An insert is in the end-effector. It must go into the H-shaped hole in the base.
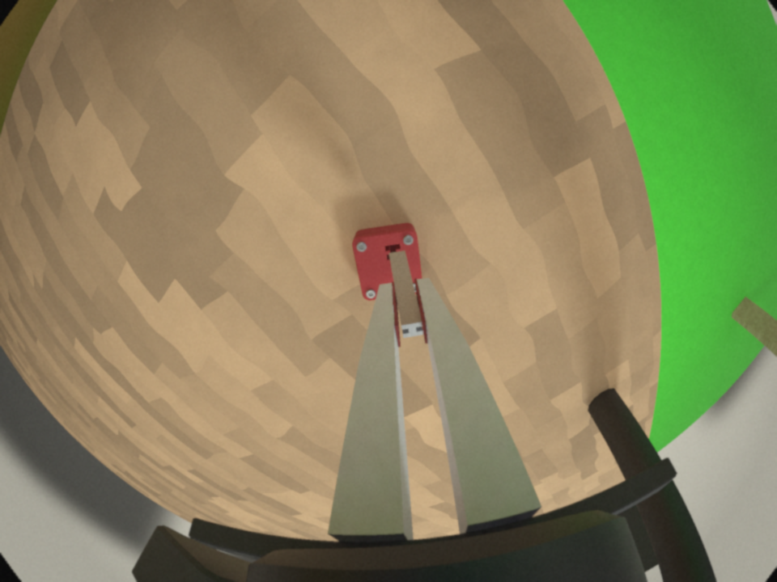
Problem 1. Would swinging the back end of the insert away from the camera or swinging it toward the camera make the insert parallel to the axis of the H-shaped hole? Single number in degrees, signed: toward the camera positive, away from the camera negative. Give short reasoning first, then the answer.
If it were straight, the insert would be seen about 21° from end-on
It's seen about 38° from end-on
Its back end leans 38 - 21 = 17° away from the camera, so its tip points toward the camera
Final answer: 17
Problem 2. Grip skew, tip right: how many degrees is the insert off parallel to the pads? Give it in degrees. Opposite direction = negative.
-3
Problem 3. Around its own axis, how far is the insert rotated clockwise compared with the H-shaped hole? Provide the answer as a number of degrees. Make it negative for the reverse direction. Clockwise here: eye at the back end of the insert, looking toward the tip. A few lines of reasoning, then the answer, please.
Across its tip, its midline runs from (389, 259) to (405, 256)
Matched to the H-shaped hole, that would run from (389, 259) to (405, 256)
So it's rolled about 0°
Final answer: 0
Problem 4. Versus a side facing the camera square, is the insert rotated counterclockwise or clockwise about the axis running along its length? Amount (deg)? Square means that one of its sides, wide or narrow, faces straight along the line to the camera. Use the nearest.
Clockwise, 3°
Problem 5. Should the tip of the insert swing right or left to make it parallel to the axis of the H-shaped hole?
Right
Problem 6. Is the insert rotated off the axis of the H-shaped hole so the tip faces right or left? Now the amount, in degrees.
Left, 4°
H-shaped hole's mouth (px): (393, 252)
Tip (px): (397, 258)
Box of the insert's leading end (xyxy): [389, 250, 406, 265]
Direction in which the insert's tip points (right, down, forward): [-0.11, -0.68, 0.72]
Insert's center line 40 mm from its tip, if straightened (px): (401, 294)
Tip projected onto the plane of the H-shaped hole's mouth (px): (396, 246)
